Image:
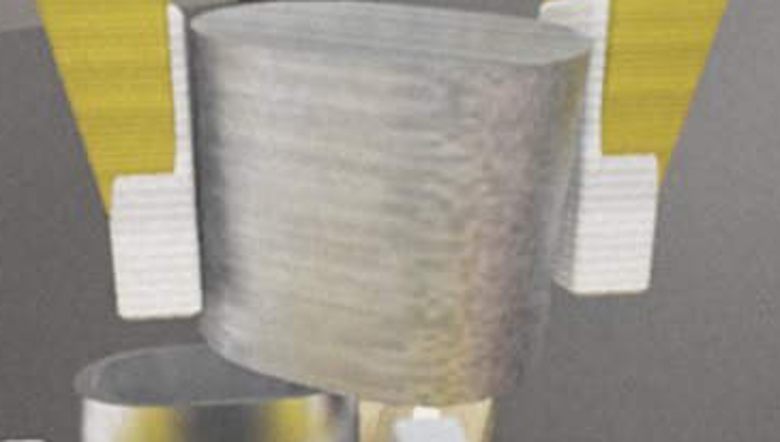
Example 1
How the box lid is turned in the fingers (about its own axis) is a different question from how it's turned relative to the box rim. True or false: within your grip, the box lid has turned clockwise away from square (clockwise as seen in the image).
True
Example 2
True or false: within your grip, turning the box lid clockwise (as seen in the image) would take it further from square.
True
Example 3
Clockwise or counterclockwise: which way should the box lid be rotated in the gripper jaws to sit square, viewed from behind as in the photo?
Counterclockwise
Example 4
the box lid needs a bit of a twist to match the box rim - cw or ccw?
ccw
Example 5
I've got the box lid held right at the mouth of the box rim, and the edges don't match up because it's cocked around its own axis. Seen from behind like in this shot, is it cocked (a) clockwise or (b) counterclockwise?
a
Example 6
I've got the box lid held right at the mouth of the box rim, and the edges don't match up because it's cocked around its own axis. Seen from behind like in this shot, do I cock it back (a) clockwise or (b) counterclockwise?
b
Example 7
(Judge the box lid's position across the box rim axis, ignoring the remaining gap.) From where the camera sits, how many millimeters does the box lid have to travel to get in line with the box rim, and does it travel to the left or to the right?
15.2 mm, to the left
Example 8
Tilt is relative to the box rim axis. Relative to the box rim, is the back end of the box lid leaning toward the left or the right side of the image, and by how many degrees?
Toward the right side, 2.8 degrees
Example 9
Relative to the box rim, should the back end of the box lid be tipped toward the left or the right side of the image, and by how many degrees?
Toward the left side, 2.8 degrees
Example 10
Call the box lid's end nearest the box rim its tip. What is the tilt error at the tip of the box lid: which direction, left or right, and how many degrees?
Left, 2.8°
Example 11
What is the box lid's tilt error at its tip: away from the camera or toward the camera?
The tip is off by 11.4° away from the camera.
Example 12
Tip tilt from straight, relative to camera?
11.4° away from the camera.
